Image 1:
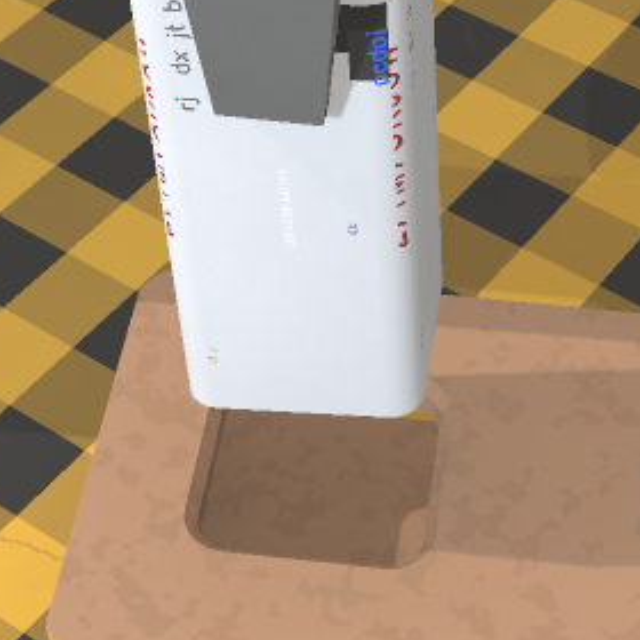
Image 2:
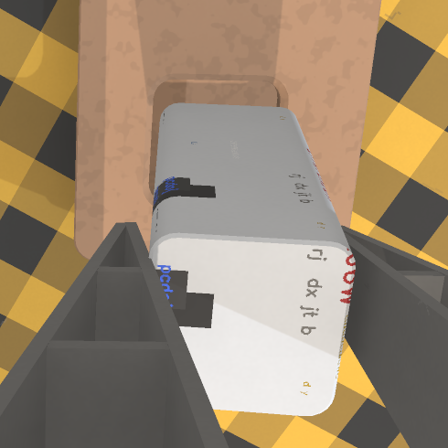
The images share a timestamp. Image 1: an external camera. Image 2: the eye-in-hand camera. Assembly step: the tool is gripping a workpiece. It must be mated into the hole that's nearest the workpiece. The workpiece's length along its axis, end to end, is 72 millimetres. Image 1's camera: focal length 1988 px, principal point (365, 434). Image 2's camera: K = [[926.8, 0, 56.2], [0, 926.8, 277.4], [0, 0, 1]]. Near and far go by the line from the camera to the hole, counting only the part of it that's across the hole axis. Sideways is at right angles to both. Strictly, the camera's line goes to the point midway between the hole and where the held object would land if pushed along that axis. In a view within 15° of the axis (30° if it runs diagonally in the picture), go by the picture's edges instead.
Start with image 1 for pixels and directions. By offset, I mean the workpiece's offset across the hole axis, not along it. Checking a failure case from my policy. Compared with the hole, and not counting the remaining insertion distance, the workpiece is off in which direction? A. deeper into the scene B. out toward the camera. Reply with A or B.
A
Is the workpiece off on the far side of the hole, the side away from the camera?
Yes
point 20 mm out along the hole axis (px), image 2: (226, 166)
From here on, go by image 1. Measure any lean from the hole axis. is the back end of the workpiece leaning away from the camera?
yes
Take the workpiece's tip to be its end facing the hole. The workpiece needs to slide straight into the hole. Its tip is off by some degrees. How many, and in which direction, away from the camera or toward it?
6 degrees, toward the camera.
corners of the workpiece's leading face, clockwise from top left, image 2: (163, 104), (296, 109), (281, 232), (155, 225)
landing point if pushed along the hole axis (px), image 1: (322, 454)
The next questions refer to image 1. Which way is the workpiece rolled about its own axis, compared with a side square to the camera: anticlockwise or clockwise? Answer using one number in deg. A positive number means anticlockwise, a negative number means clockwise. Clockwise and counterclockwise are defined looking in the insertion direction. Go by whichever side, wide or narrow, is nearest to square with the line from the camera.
-12
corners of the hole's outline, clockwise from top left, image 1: (230, 366), (444, 387), (419, 562), (190, 538)
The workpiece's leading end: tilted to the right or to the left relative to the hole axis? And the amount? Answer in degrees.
3 deg right
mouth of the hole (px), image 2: (214, 144)
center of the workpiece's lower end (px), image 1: (319, 336)
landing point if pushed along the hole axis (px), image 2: (209, 144)
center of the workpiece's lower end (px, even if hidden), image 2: (223, 169)
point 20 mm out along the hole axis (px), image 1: (318, 359)
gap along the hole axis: 23.2 mm
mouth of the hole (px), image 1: (321, 460)
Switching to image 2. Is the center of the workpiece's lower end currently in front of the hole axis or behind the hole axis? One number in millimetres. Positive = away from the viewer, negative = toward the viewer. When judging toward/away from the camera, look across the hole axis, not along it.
-0.6
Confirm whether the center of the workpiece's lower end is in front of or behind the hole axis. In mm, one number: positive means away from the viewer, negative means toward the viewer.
-0.6
